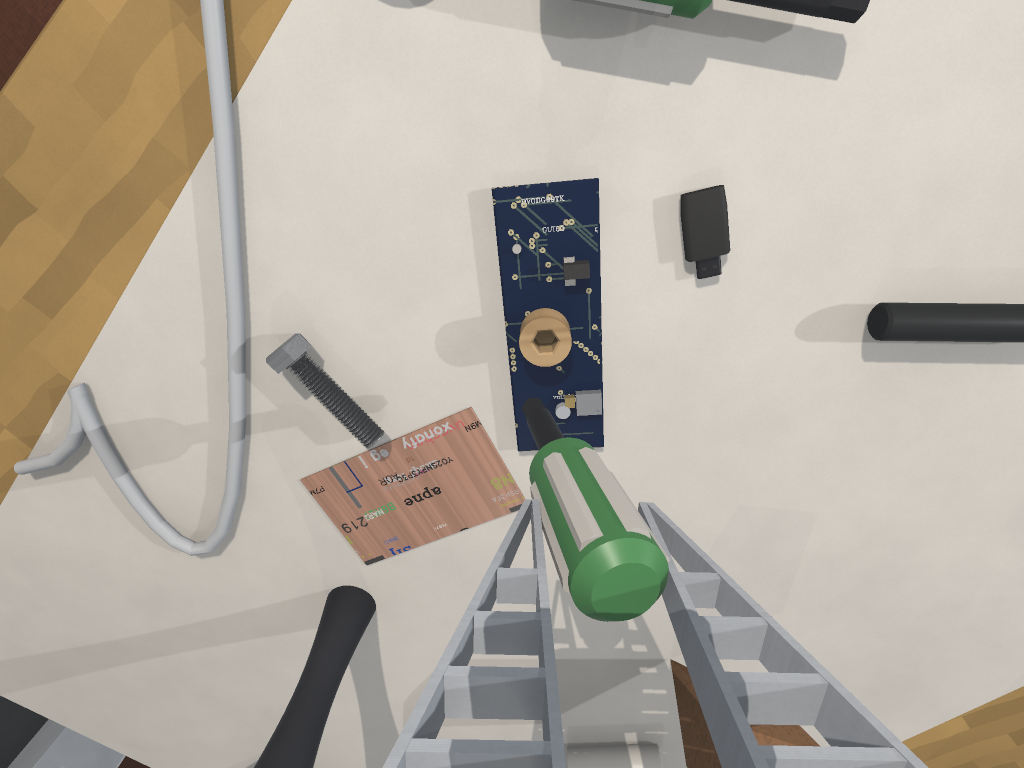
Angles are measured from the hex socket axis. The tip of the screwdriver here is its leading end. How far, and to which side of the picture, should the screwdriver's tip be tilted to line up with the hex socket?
12° to the right

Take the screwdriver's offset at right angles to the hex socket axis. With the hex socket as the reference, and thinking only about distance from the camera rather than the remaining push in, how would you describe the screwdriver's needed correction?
Closer to the camera

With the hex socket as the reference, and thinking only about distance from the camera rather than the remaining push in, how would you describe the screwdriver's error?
Further from the camera than the target

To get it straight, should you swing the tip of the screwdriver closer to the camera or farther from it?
closer

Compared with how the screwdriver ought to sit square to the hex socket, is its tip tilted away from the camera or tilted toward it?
Away from the camera

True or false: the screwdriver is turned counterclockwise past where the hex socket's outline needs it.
False

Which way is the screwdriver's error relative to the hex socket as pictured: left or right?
Left

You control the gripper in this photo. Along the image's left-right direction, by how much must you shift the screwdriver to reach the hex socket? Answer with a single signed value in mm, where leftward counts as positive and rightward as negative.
-4.1 mm
